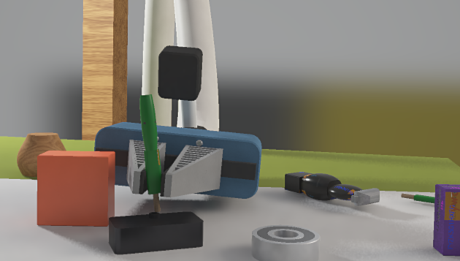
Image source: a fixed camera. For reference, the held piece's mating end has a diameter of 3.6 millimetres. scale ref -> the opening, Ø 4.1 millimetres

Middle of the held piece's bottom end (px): (157,211)
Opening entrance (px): (154,213)
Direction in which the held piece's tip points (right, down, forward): [0.09, 0.99, 0.04]
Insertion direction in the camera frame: [-0.02, 1.00, 0.05]
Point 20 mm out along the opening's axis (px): (154,181)
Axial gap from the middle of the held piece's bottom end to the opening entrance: 0.3 mm
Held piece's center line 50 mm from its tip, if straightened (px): (158,131)
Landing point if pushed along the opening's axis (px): (157,212)

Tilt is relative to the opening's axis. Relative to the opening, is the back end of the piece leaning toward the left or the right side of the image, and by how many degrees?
Toward the left side, 6 degrees

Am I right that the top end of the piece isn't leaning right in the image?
Yes

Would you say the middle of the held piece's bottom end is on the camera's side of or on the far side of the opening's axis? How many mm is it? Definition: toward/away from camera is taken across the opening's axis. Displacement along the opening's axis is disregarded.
Can't tell exactly from this view: probably between 1.0 mm to the camera's side and 10.0 mm to the far side. A closer look or another angle would help.
